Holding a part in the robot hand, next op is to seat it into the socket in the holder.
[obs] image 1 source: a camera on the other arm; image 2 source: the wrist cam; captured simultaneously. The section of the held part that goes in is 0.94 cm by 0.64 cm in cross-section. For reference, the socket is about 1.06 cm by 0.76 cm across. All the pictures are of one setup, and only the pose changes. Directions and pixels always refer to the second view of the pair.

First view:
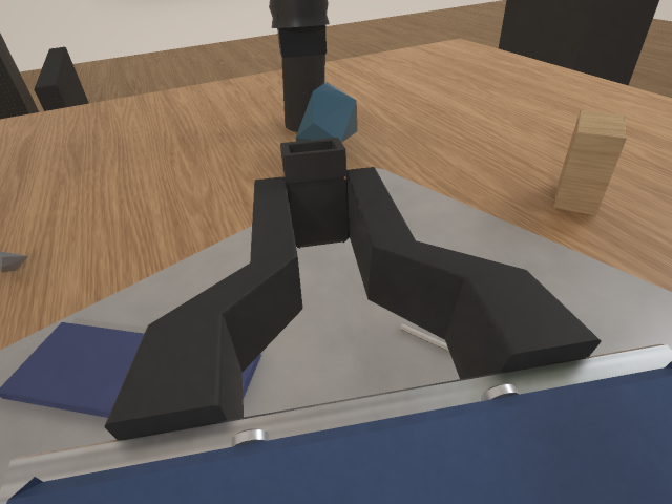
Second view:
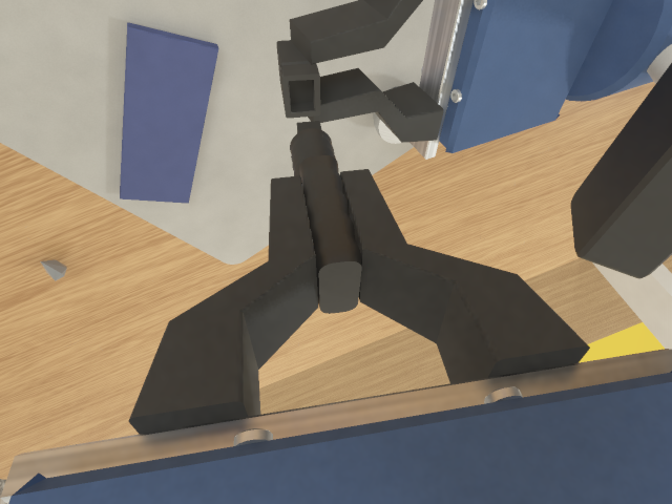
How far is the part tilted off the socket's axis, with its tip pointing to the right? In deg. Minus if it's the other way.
0
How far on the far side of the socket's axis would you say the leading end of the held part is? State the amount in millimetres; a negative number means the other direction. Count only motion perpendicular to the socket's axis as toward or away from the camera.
0.1
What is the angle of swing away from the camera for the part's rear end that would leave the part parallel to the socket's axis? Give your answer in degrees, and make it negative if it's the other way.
0
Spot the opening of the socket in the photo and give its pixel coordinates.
(302, 96)

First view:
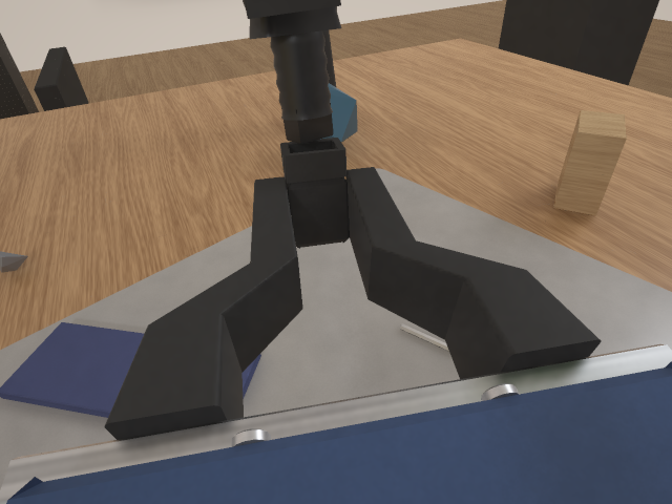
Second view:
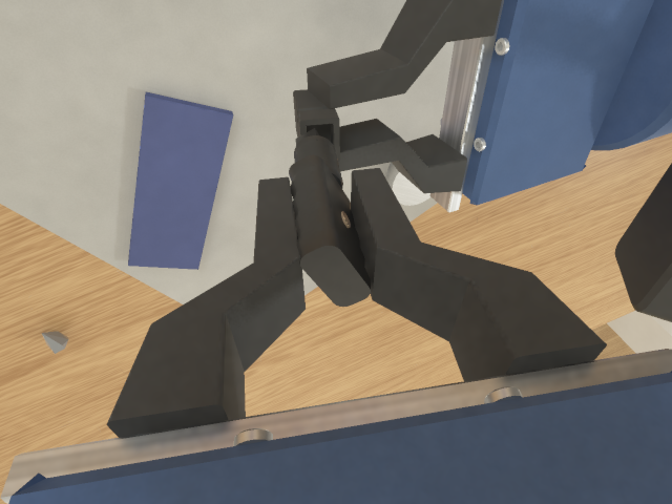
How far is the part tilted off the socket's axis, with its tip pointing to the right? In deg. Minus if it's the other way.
2
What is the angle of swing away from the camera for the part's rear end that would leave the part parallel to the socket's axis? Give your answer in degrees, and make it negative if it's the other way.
-2
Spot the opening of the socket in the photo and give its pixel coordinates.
(320, 142)

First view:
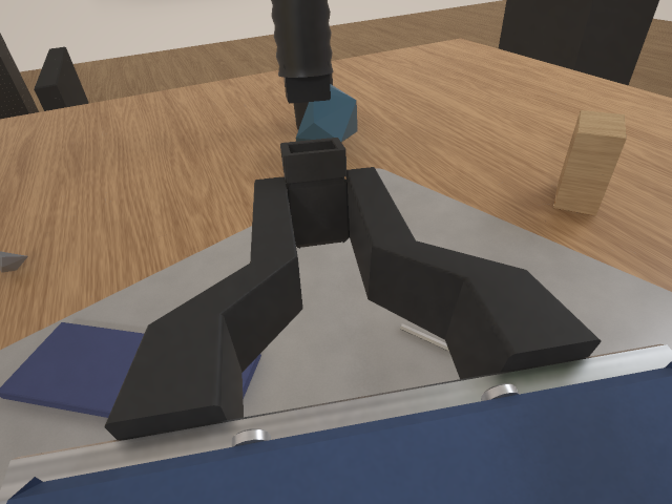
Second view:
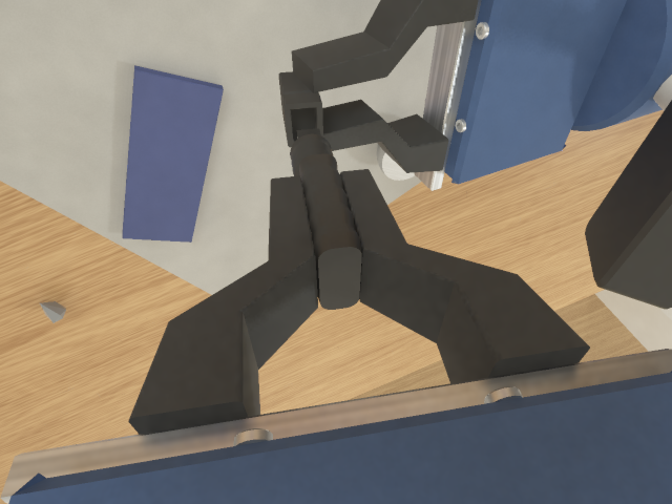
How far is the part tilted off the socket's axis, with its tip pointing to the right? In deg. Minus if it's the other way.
0
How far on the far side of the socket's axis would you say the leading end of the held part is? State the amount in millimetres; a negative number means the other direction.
0.0
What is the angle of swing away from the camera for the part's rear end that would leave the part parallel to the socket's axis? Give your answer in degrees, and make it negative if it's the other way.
0
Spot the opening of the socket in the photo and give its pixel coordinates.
(304, 125)

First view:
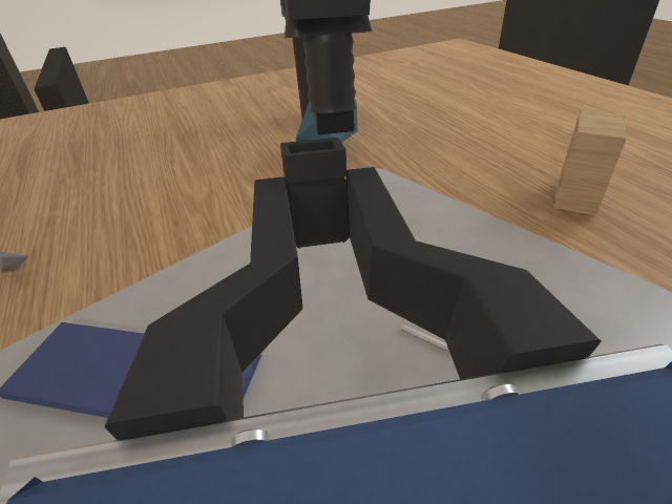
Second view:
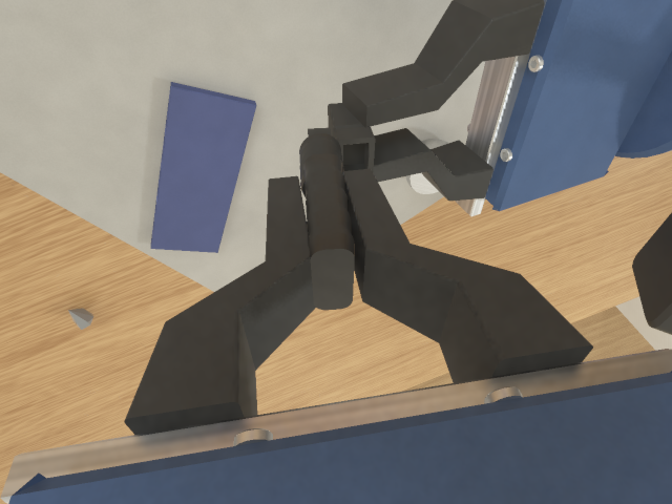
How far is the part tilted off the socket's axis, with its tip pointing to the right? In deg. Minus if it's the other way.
3
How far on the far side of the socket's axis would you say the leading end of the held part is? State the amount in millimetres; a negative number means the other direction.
-9.3
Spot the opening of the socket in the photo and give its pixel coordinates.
(355, 159)

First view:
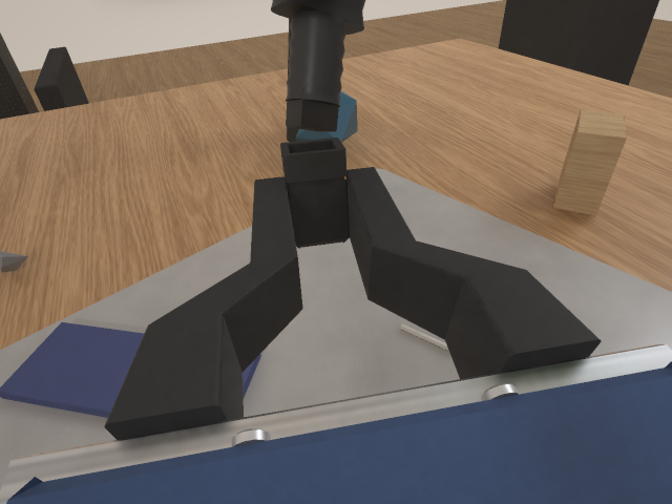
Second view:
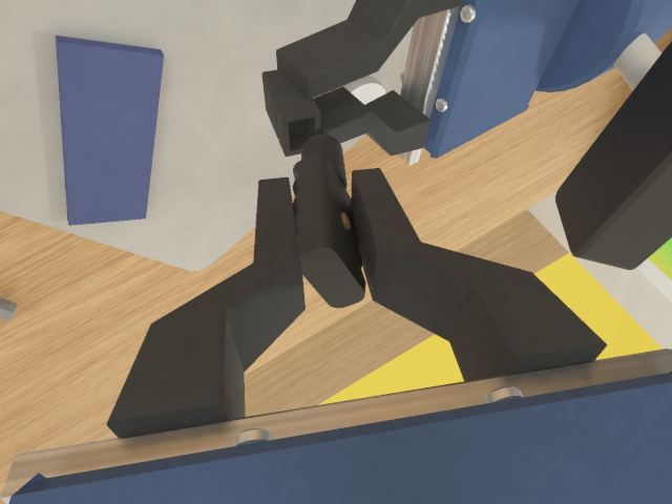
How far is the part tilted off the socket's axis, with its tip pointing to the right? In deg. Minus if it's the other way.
12
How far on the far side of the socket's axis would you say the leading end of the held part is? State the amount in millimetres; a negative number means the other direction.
1.7
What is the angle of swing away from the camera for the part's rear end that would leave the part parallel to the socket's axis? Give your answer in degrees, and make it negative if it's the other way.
16
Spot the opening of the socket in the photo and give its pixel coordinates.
(302, 134)
